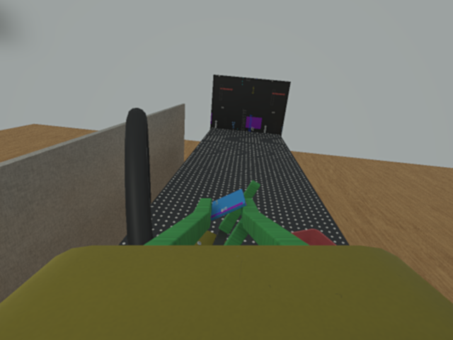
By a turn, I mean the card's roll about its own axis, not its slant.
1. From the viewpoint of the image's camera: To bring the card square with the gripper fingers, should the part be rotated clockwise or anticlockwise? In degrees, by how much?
Clockwise, 25 deg
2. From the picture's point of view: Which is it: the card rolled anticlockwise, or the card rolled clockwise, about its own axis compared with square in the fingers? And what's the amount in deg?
Anticlockwise, 25 deg
